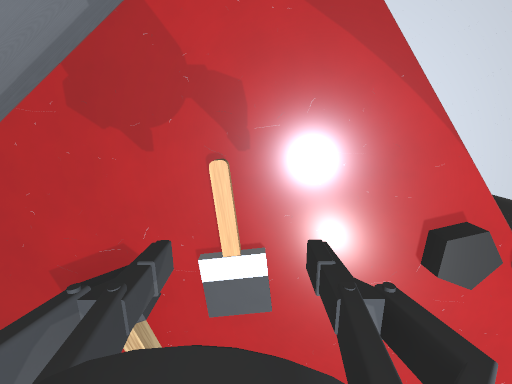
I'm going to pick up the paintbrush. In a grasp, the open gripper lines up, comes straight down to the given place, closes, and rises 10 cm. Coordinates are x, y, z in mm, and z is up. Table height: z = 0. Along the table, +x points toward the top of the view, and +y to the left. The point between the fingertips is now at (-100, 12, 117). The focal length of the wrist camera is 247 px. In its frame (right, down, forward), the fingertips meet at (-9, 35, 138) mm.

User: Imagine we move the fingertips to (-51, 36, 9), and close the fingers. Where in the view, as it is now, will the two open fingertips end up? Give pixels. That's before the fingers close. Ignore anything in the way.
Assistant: (180, 150) and (260, 150)

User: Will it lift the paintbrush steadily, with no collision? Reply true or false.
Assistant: false

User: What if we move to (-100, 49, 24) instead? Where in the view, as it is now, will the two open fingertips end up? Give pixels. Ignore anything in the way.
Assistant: (165, 206) and (246, 206)

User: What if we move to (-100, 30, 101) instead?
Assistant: (151, 243) and (272, 242)

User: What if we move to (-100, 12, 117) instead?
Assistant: (172, 255) and (305, 254)

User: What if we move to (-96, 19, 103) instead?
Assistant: (167, 238) and (291, 238)
